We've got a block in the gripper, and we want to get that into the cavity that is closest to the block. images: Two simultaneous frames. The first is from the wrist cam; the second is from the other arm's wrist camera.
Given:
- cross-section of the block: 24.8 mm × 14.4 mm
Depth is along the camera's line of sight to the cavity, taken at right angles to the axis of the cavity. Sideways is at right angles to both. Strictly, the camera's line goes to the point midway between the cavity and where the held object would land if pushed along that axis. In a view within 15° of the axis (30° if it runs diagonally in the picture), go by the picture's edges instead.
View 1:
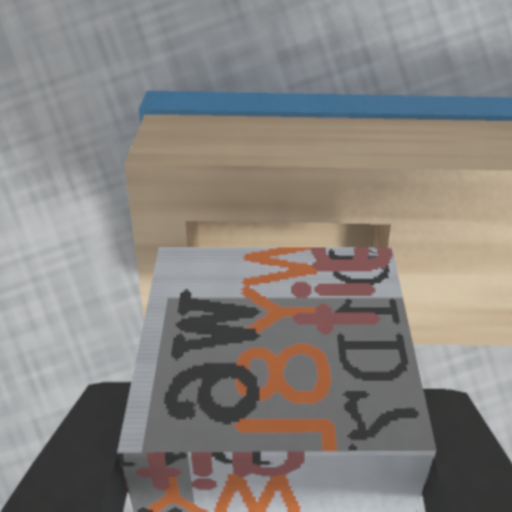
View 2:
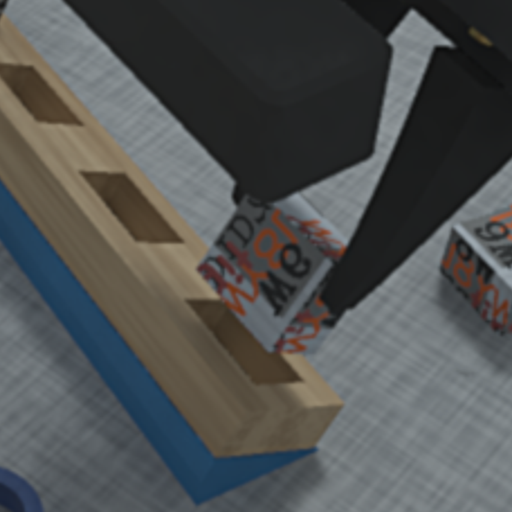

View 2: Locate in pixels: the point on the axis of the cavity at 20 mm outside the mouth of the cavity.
[291, 265]
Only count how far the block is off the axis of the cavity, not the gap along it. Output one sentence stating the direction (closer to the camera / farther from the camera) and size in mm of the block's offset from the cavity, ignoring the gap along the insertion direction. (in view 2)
The block is 4.7 mm closer to the camera.
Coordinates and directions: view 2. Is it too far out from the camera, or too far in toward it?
Too far in toward the camera, 4.7 mm.
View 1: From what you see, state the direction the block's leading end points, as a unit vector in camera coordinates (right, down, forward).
[-0.02, -0.59, 0.81]
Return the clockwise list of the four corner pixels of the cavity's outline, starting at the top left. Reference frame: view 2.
[183, 299], [233, 298], [305, 382], [254, 385]
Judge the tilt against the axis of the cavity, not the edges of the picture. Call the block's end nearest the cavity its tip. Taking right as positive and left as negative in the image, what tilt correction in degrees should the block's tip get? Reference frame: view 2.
2°
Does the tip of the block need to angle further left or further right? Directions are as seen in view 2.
Further right
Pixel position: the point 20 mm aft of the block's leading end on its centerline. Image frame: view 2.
[308, 234]
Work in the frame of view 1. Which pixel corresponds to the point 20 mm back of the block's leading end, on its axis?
[276, 469]
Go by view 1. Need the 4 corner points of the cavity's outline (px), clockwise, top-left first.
[185, 220], [391, 224], [379, 312], [191, 309]
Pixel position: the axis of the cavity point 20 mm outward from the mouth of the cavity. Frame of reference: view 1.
[287, 401]
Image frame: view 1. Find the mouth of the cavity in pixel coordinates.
[286, 268]
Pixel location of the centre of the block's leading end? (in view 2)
[253, 312]
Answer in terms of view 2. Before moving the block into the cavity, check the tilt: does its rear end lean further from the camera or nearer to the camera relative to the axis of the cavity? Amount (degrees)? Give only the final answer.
Further, 6 deg
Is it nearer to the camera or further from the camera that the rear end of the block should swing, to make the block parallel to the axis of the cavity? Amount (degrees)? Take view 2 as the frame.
Nearer, 6 deg
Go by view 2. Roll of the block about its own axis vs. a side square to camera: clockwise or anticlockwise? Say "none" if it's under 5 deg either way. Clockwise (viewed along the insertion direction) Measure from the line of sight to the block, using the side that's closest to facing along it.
Clockwise
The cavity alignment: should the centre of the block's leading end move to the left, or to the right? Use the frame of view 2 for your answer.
Right
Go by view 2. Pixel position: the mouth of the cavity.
[243, 340]
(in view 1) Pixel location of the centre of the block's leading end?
[275, 290]
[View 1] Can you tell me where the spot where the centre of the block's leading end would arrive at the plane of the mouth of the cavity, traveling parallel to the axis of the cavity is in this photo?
[276, 240]
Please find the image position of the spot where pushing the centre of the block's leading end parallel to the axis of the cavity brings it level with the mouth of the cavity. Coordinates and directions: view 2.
[231, 345]
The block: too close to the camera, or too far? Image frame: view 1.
Too close
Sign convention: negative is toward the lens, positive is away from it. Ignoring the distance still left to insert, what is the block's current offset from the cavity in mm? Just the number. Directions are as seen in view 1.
-4.7
